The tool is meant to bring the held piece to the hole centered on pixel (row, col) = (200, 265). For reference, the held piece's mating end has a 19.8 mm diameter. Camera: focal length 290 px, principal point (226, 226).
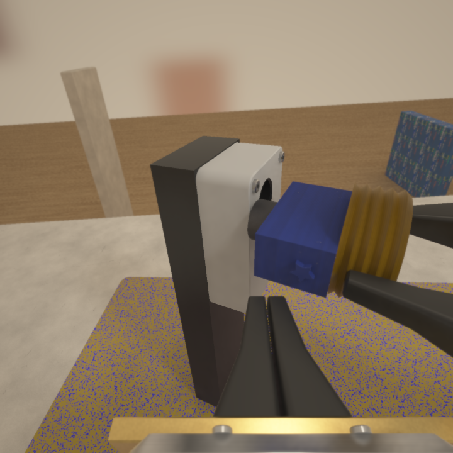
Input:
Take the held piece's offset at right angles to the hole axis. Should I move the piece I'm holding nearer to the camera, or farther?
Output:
I should move it farther.
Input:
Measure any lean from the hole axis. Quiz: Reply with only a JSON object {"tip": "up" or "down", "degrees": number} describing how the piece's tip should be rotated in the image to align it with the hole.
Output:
{"tip": "down", "degrees": 2}
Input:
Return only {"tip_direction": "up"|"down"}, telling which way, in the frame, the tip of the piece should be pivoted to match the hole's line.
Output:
{"tip_direction": "down"}
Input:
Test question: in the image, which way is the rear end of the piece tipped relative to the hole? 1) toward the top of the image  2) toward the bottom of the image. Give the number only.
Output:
2
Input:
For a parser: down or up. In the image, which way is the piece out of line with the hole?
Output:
down
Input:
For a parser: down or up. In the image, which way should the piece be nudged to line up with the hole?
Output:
up
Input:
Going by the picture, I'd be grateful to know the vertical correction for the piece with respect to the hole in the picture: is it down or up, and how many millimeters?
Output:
Up, 10.2 mm
